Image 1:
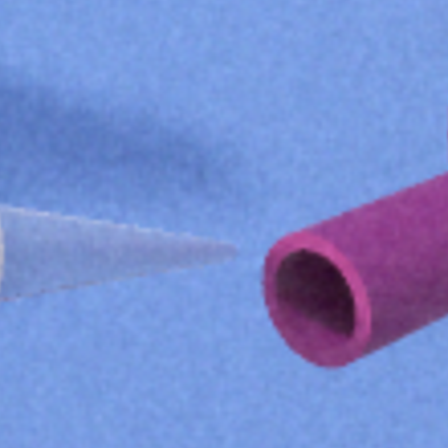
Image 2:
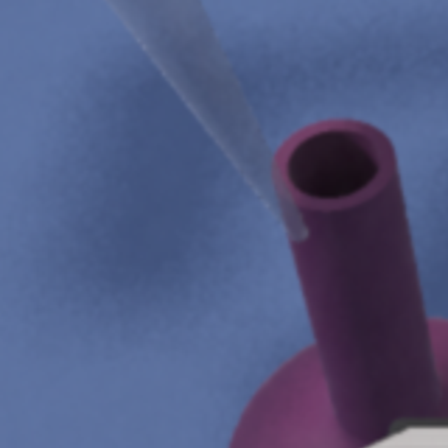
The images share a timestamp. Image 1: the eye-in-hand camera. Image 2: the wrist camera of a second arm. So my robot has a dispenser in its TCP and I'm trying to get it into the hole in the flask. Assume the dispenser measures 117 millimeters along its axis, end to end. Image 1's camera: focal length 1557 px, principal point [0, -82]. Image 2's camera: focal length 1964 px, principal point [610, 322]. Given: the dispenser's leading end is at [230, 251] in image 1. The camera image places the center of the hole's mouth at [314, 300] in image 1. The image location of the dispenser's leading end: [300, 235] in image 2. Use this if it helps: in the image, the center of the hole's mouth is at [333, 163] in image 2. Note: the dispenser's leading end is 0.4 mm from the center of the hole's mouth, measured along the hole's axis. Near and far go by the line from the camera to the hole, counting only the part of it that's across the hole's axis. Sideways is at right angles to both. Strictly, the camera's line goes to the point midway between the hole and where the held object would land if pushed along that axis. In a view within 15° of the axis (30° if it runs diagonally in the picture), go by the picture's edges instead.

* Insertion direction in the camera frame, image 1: [0.77, -0.13, 0.62]
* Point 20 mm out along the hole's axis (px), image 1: [173, 362]
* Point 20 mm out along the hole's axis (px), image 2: [303, 28]
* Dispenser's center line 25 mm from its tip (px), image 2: [189, 54]

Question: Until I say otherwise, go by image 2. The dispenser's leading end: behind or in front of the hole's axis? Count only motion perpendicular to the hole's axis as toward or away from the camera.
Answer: In front

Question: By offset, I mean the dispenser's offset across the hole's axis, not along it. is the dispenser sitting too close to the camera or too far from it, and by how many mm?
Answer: too close to the camera, 10 mm
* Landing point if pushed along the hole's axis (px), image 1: [233, 250]

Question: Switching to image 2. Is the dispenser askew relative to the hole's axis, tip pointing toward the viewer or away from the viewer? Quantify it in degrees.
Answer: Toward, 11.3 degrees

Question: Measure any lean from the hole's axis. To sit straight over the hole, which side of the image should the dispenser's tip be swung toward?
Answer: Left
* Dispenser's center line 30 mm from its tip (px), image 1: [43, 252]
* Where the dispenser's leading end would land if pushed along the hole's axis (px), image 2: [300, 237]
